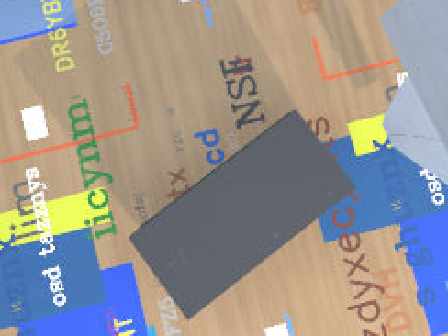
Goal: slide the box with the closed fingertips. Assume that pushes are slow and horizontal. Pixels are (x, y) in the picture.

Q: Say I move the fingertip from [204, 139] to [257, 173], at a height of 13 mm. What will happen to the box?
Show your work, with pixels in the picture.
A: In the picture, it goes mostly right.
The center of mass is at [241, 207].
The push's line passes above the center of mass.
Pushing right, above the center of mass, turns it clockwise.
Answer: It slides, and turns clockwise by about 25° (seen from above).
